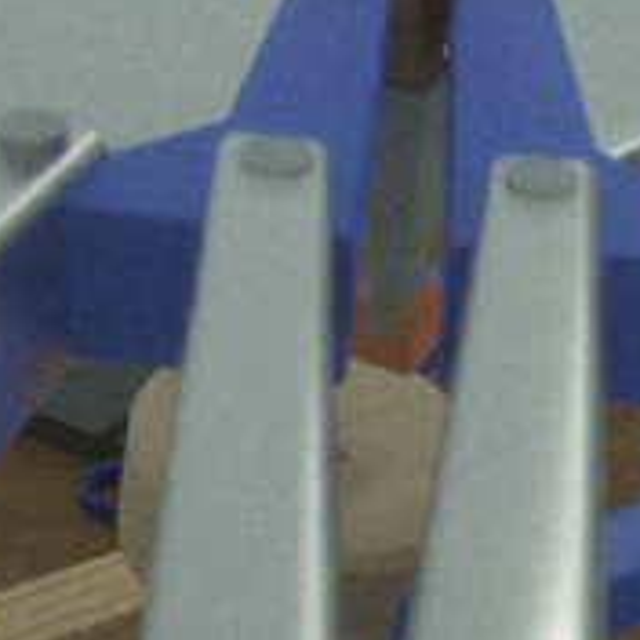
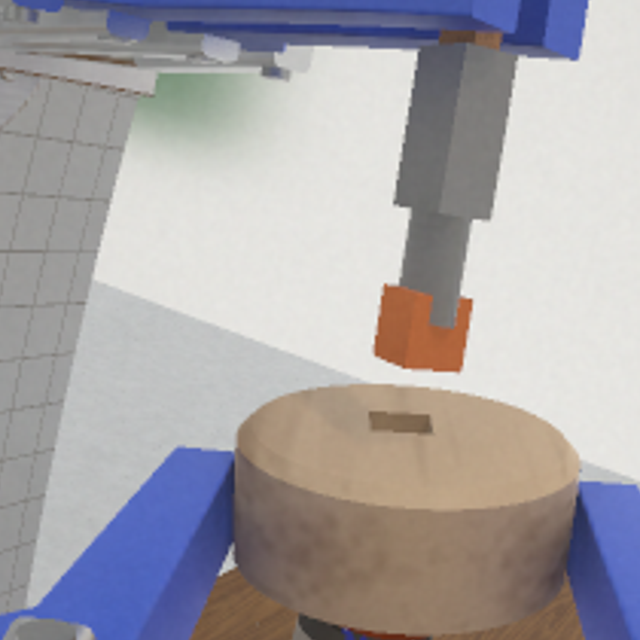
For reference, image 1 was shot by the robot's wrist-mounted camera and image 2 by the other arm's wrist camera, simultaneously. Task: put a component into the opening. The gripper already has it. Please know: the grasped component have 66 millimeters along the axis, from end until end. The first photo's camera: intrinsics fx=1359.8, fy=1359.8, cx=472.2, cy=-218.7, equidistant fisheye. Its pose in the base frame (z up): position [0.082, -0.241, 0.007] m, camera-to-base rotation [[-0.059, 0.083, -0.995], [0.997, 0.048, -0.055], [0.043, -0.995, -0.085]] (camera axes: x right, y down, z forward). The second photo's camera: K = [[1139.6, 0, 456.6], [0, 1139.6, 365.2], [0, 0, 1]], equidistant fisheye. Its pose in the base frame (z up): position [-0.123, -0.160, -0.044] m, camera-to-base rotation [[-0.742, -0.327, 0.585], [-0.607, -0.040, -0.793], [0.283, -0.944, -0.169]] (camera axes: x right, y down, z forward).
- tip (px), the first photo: (393, 352)
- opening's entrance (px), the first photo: (303, 446)
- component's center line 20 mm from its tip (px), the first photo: (405, 194)
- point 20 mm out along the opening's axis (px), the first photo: (336, 298)
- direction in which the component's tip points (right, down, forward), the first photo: [-0.09, 0.97, 0.21]
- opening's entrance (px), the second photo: (400, 422)
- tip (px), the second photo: (416, 364)
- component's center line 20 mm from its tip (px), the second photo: (446, 179)
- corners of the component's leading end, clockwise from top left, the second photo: (372, 355), (427, 360), (461, 373), (404, 369)
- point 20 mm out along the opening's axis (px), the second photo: (415, 255)
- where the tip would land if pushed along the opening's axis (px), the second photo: (408, 451)
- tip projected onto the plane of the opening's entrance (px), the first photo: (375, 420)
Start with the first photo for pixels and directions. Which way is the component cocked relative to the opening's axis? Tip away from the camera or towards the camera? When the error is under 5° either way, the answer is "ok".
ok
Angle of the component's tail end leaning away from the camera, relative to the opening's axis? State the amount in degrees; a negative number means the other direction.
-1
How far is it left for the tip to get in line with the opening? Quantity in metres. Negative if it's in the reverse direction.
+0.0069
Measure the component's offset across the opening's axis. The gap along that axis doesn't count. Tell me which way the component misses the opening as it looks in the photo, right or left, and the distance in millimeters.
Right, 6.9 millimeters
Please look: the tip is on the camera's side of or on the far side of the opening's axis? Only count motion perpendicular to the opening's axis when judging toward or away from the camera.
far side
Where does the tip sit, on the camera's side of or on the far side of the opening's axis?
far side
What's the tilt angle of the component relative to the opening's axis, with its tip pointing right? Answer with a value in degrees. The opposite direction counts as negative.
+8
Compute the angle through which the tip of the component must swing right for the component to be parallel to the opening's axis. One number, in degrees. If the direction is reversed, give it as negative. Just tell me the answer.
-8
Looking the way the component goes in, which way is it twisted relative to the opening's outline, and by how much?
Counterclockwise, 27°
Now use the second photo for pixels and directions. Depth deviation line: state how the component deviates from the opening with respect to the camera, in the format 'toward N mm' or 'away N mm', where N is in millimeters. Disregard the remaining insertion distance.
toward 10.1 mm
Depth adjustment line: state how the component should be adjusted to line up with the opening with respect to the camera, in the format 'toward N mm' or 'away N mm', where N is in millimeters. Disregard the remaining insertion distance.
away 10.1 mm
